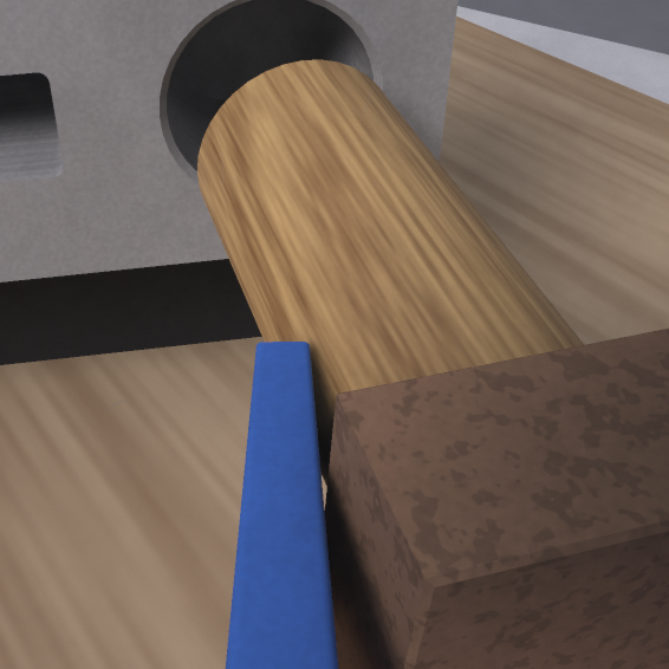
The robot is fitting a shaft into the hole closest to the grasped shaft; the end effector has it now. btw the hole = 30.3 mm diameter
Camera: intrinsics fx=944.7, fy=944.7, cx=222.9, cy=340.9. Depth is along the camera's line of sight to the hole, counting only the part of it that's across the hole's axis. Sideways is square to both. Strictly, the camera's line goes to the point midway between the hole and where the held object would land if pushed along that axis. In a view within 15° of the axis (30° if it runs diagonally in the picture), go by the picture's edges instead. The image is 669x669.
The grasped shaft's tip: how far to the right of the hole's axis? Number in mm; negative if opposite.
0.5

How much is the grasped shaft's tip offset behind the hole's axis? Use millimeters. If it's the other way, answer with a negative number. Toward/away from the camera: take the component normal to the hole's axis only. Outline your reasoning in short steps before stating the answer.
Tip at (293, 149), hole at (272, 105)
Gap along the axis ≈ 8.6 mm
Pushed straight in, it lands at (282, 122)
Its miss has a component of 19.2 px away from the viewer
Scale that way ≈ 6.28 px/mm
Offset = 19.2 / 6.28 = 3.1 mm
=> 3.1

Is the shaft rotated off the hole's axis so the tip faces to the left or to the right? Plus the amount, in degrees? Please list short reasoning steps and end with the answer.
Tip at (293, 149)
50 mm back along its center line: (443, 402)
If it were straight, that would be at (384, 387)
The difference has a component of 50.6 px to the right
At about 10.22 px/mm, that's 50.6 / 10.22 = 5.0 mm
Its tail end leans asin(5.0 / 50) = 6° that way, so its tip points to the left
=> left, 6 deg

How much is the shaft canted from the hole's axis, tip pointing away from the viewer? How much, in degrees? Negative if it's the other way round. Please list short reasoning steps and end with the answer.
If it were straight, the shaft would be seen about 29° from end-on
It's seen about 36° from end-on
Its tail end leans 36 - 29 = 7° away from the viewer, so its tip points toward the viewer
=> -7
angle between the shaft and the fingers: 16 deg
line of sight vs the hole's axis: 27 deg
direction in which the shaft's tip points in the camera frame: [-0.25, -0.65, 0.71]
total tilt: 8 deg
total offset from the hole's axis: 3.1 mm
